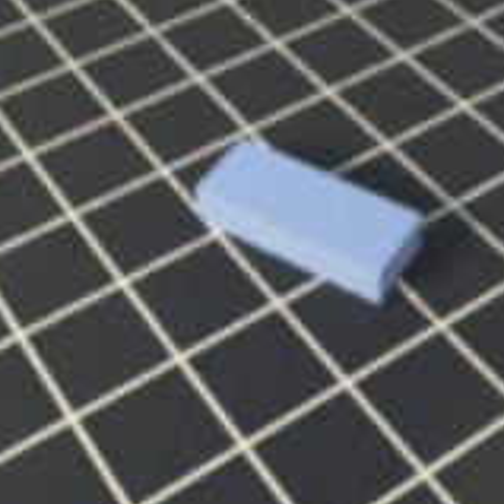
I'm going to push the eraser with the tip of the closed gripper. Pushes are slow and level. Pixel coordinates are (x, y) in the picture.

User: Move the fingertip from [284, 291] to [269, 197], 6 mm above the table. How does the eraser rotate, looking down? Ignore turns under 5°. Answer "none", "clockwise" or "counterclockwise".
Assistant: clockwise
